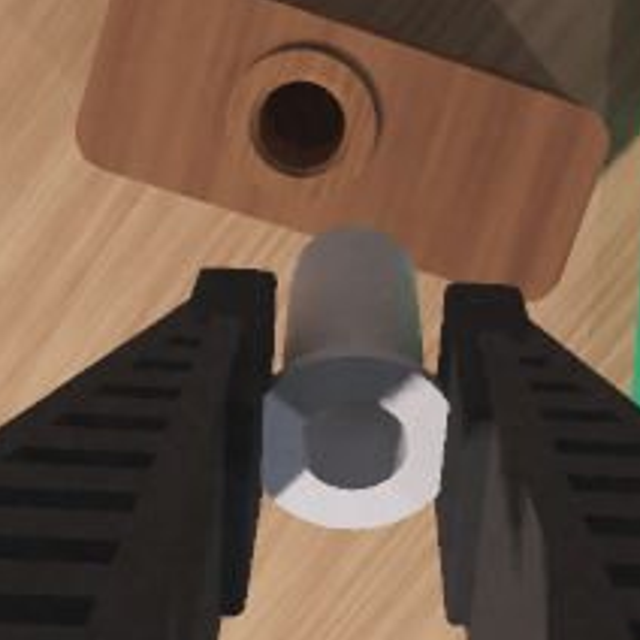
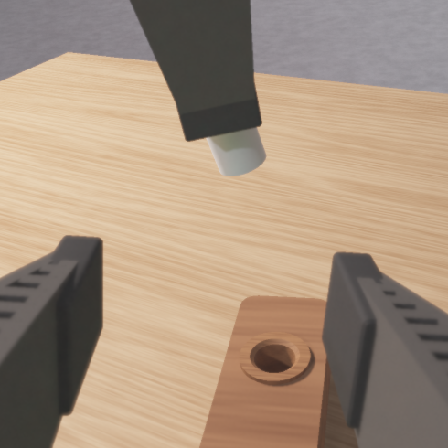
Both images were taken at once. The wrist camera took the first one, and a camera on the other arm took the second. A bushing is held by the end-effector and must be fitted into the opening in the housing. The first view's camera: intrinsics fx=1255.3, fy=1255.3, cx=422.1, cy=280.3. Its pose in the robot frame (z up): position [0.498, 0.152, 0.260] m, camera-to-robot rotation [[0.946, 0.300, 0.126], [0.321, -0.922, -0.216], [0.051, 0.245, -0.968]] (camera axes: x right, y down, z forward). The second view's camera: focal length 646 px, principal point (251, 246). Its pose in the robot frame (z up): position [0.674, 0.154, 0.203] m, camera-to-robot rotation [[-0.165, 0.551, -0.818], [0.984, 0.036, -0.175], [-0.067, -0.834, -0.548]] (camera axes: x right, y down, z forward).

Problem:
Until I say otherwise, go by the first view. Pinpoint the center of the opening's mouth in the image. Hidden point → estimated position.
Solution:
(301, 125)
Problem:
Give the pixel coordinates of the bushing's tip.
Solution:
(353, 282)
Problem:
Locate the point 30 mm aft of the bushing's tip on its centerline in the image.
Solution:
(353, 436)
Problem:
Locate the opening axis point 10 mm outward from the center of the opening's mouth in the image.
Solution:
(298, 133)
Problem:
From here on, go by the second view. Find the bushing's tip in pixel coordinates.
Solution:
(242, 162)
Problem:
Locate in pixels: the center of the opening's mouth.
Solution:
(274, 355)
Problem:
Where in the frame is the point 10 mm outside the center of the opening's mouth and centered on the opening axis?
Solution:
(273, 335)
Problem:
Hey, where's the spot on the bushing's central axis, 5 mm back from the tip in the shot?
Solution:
(237, 147)
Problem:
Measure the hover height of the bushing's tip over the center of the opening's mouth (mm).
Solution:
85 mm
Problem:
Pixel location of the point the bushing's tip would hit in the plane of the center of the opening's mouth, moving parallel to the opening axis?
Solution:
(260, 375)
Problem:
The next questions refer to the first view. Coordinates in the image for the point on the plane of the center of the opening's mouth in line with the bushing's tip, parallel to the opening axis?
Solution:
(354, 165)
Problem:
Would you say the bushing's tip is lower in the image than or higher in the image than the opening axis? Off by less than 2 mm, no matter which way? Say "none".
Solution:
lower
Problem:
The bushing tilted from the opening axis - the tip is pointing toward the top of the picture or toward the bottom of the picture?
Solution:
up
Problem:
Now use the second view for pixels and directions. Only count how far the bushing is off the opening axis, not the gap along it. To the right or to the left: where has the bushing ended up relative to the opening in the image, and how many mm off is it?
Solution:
To the left, 6 mm
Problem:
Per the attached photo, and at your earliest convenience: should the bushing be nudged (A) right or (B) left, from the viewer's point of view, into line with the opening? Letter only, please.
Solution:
A
